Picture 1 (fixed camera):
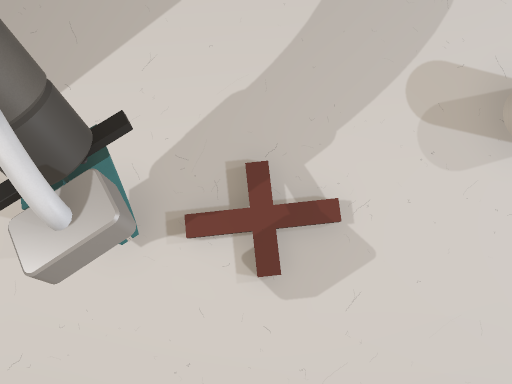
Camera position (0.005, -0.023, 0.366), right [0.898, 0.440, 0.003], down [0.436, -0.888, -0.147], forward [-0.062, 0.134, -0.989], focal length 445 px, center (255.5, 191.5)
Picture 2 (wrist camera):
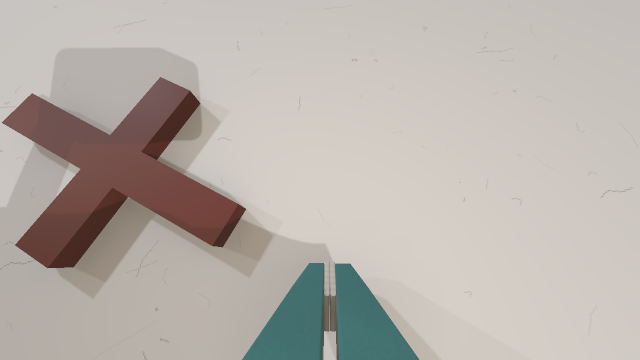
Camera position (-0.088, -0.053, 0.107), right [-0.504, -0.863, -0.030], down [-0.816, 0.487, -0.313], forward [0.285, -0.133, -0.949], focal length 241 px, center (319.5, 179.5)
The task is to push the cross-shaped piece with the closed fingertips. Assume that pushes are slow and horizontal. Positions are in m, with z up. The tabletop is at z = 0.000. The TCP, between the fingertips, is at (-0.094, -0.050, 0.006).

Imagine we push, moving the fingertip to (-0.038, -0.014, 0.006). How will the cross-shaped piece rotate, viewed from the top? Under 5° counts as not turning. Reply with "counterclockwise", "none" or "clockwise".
none
